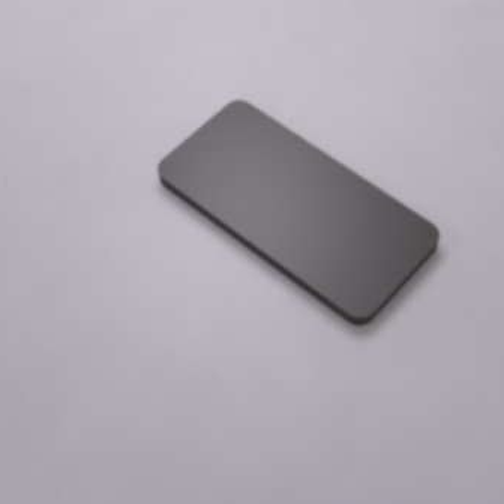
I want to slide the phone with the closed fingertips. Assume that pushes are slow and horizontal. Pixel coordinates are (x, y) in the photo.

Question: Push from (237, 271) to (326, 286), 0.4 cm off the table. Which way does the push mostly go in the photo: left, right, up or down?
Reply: right

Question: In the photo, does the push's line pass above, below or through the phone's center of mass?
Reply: Below it

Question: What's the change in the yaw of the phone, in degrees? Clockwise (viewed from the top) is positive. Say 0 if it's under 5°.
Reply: -12
